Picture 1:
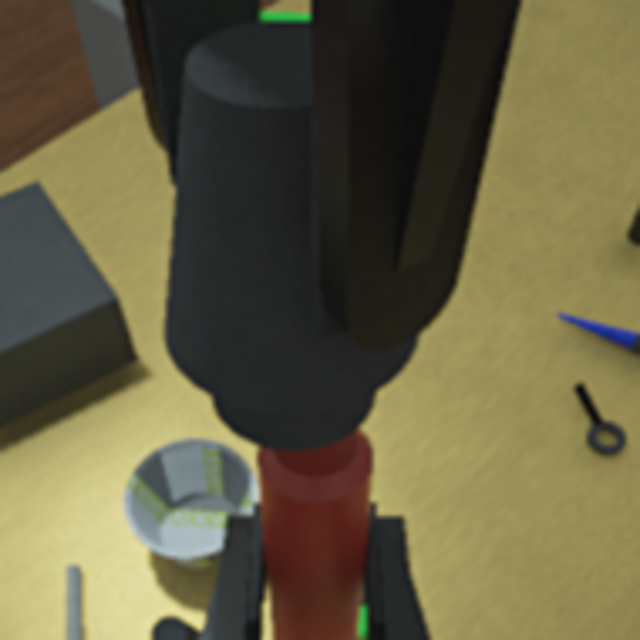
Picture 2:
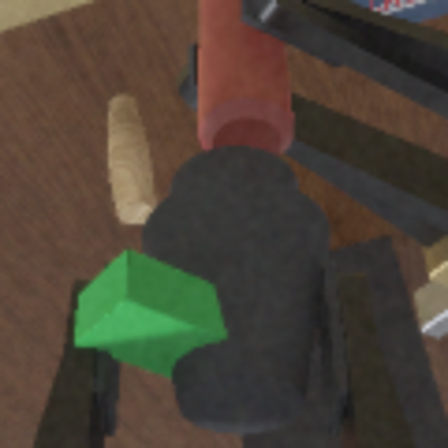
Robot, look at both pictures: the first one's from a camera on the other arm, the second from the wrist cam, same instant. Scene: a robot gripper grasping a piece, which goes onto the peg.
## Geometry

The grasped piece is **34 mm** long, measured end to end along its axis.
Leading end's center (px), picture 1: (293, 391)
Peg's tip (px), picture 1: (315, 444)
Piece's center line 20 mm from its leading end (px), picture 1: (289, 229)
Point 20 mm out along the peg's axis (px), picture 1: (315, 304)
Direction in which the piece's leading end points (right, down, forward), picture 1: [0.02, 0.62, 0.79]
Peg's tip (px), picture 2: (246, 143)
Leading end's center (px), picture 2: (233, 189)
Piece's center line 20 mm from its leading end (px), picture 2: (237, 305)
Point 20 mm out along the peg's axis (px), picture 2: (251, 250)
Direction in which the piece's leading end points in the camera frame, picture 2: [0.02, -0.79, 0.61]
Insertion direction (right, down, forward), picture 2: [0.02, -0.79, 0.61]
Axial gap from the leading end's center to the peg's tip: 7.6 mm
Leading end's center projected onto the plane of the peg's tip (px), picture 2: (232, 151)
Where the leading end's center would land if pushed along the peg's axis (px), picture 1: (294, 438)
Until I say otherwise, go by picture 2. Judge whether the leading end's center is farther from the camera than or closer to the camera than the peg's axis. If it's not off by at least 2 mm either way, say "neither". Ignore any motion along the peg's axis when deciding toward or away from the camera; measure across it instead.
neither
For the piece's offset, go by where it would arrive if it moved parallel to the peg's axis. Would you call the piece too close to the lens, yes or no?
No
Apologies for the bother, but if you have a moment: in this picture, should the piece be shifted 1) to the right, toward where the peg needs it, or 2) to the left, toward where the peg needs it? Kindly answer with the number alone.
1
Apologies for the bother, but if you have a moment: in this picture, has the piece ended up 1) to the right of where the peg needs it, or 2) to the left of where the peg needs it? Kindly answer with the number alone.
2
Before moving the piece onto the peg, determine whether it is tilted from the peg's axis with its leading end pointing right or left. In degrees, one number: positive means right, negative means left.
0
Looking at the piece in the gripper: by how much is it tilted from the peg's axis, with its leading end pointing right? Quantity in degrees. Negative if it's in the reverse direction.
0
